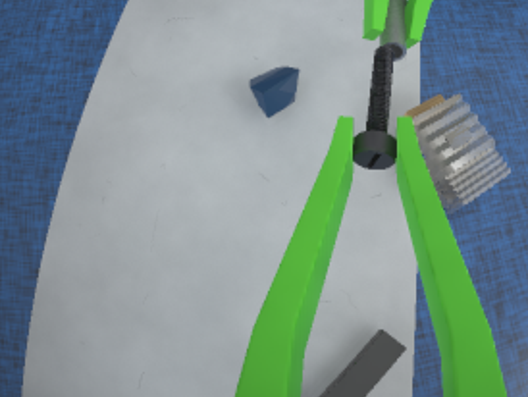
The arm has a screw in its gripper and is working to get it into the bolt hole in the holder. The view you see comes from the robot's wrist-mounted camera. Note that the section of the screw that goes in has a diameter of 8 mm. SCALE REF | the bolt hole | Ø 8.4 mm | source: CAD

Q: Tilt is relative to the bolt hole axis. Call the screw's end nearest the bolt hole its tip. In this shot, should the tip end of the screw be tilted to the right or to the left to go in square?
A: It should be tilted to the left.

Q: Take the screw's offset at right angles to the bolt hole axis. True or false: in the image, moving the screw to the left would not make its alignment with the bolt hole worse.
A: False

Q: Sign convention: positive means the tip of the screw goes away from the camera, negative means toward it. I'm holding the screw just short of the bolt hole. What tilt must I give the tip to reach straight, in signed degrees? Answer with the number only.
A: 3

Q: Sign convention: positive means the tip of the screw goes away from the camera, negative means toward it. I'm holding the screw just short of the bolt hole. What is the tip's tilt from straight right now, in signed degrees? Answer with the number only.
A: -3

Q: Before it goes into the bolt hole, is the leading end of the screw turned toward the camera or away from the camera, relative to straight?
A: toward

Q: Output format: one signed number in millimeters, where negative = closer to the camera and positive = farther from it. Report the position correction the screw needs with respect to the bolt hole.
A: 2.0

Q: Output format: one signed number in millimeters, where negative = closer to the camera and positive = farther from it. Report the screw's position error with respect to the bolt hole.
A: -2.0

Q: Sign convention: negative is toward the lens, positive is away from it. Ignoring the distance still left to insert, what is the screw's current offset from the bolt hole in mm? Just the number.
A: -2.0
